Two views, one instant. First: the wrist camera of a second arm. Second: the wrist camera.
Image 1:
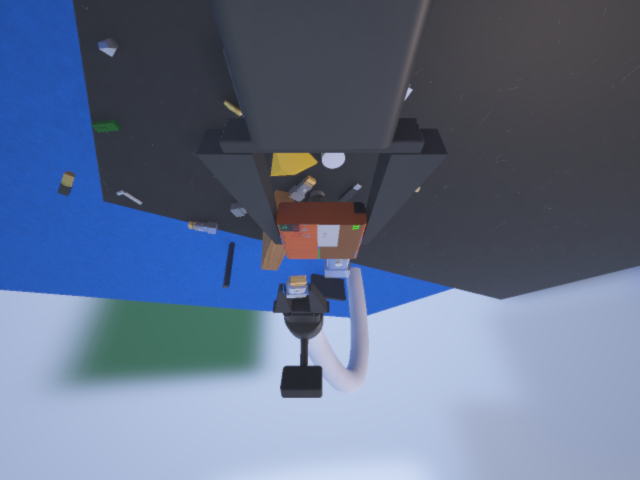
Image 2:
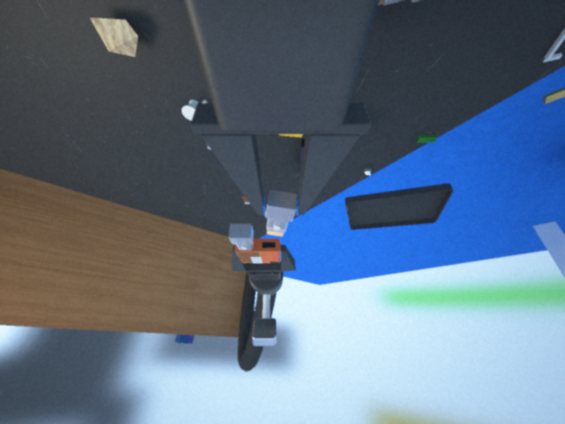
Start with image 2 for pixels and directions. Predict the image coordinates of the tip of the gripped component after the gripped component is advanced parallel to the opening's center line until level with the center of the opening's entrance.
(276, 249)
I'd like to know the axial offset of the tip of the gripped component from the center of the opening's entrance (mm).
53.6
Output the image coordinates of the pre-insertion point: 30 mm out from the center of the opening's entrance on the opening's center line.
(267, 235)
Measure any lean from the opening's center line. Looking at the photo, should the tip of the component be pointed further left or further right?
It should be pointed further right.
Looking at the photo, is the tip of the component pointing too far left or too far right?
It's pointing too far left.
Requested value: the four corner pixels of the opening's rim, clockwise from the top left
(262, 241), (275, 241), (275, 247), (262, 248)
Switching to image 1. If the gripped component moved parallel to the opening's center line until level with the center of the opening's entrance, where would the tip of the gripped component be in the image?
(292, 256)
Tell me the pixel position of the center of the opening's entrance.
(304, 249)
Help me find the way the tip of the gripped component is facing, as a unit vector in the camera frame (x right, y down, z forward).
[0.14, -0.42, -0.90]
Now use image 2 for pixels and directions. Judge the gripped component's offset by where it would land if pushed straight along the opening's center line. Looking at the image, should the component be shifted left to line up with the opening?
Yes
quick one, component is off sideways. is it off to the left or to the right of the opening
to the right
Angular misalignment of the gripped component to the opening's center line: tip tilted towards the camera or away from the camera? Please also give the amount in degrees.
4 degrees towards
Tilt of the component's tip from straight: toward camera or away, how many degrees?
Toward, 4°
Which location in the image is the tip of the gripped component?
(275, 232)
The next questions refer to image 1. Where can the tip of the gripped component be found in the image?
(298, 279)
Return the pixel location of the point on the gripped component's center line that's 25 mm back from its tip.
(297, 285)
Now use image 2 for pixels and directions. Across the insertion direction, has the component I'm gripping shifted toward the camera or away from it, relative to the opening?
It has shifted toward the camera.
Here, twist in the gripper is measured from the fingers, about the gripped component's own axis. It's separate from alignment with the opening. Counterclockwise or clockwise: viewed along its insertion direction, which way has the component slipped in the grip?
It has slipped clockwise in the grip.
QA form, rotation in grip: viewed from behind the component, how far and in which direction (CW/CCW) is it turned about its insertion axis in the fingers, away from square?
6° CW
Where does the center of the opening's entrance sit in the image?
(268, 244)
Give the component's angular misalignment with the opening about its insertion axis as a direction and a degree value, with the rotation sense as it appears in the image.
clockwise 6 deg
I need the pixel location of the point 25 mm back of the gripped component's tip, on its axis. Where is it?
(278, 219)
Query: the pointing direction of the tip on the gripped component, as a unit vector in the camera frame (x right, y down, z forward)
[-0.14, 0.57, 0.81]
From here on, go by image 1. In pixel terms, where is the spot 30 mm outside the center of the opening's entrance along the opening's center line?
(306, 263)
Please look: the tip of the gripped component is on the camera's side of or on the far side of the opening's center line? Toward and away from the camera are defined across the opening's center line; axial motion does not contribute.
Camera's side
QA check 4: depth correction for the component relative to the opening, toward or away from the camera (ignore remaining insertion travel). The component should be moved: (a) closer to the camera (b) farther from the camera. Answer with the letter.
b
